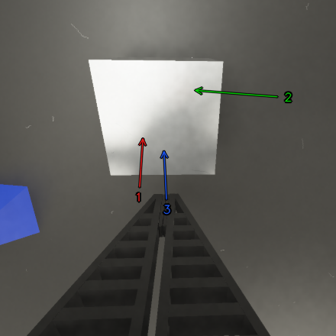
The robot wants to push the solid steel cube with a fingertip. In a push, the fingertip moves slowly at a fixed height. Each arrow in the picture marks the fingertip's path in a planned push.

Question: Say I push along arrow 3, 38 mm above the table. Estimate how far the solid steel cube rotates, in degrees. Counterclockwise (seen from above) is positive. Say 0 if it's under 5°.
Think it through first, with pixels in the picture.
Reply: The push goes from [166, 199] to [164, 151].
In the picture, it goes mostly up.
The center of mass is at [164, 110]. Projected to the push's height, it's at [162, 117].
The push's line passes through the center of mass.
Pushing up, through the center of mass, slides it with almost no turn.
Answer: 0
